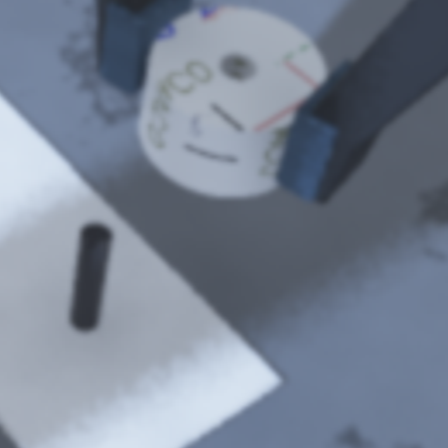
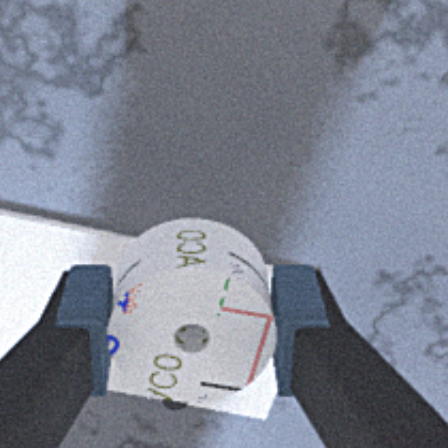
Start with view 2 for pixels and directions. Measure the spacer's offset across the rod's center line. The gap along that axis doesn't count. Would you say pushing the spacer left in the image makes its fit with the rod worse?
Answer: No

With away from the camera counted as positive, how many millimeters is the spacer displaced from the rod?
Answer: -35.8 mm
